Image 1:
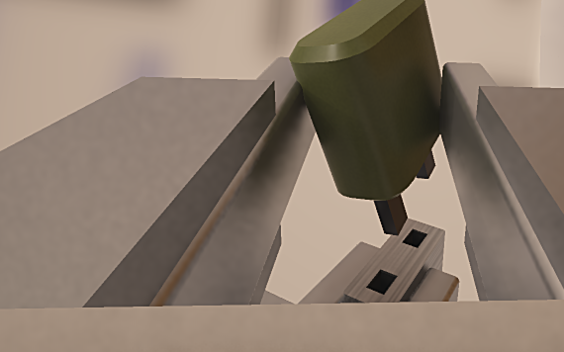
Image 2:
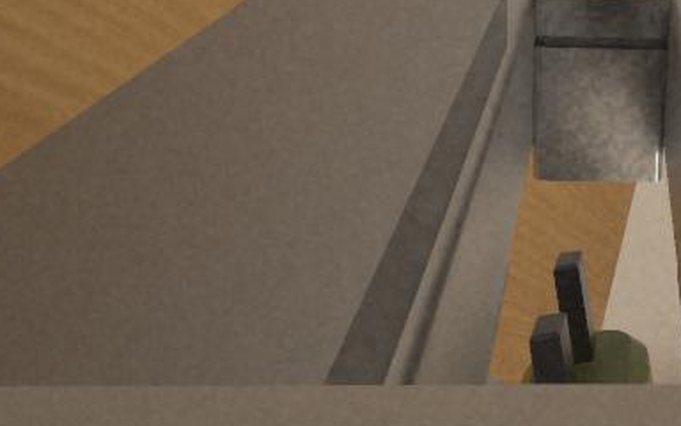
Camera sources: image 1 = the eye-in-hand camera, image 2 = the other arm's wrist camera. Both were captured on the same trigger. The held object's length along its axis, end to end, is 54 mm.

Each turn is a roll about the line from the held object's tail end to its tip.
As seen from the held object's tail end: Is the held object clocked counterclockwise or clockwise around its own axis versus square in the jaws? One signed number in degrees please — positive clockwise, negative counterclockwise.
26
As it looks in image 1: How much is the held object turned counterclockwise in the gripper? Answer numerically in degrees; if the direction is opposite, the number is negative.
-26
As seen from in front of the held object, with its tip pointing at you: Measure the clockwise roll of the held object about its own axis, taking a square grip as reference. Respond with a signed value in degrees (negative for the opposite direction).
-26
